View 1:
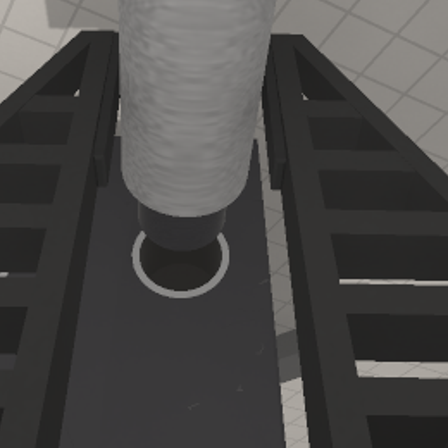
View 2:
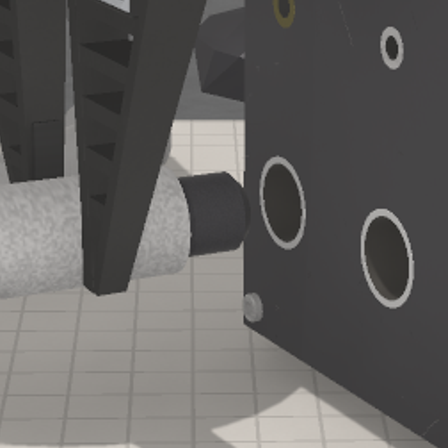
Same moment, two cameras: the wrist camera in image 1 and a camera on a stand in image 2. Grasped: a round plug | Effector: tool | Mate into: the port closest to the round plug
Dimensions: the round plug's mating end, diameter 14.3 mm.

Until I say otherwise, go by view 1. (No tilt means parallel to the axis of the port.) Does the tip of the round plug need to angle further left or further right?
Further right
